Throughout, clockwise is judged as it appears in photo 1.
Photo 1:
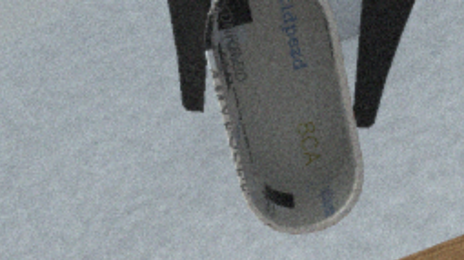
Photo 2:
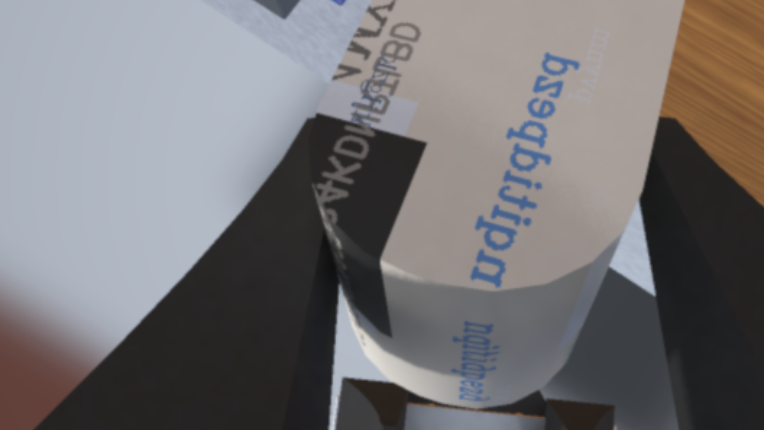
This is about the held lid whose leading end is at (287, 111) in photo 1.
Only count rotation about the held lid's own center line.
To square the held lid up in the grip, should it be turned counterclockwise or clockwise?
Clockwise

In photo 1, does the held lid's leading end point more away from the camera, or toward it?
Toward
